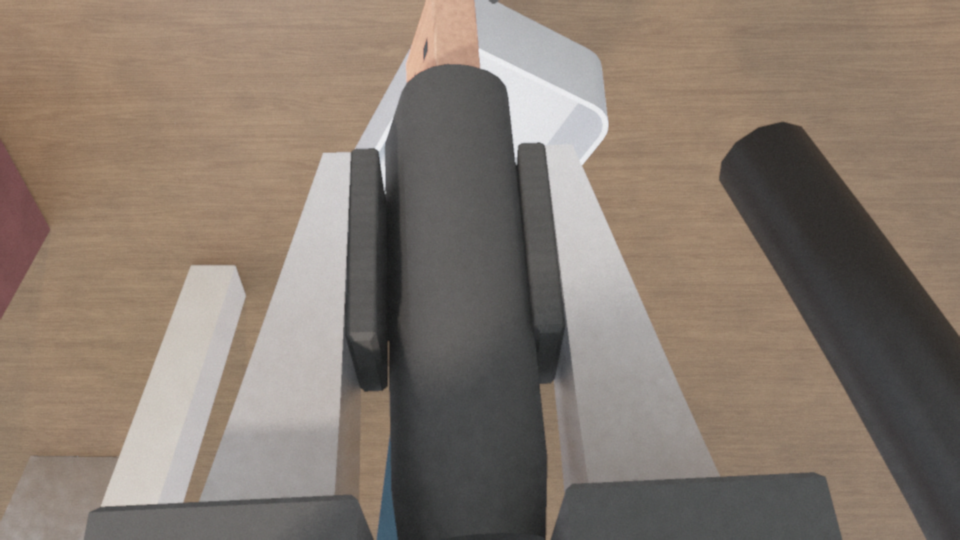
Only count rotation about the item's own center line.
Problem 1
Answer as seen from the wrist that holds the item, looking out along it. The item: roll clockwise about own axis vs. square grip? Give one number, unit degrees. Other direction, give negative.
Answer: 16

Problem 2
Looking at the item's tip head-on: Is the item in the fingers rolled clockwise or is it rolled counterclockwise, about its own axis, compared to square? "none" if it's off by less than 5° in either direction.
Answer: counterclockwise

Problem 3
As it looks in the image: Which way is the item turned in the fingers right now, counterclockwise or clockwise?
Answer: clockwise

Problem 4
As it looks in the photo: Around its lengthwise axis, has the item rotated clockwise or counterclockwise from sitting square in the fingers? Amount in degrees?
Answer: clockwise, 16°
